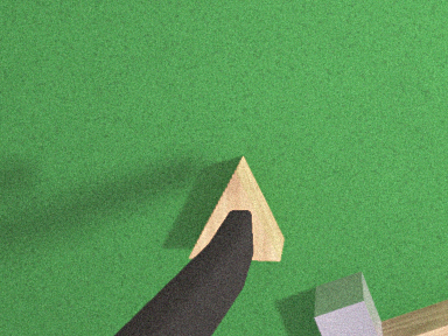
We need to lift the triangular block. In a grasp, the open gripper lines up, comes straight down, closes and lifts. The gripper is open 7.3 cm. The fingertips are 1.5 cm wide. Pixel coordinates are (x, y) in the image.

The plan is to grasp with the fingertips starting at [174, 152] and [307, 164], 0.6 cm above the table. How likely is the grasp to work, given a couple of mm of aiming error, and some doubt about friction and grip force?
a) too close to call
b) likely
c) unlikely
a
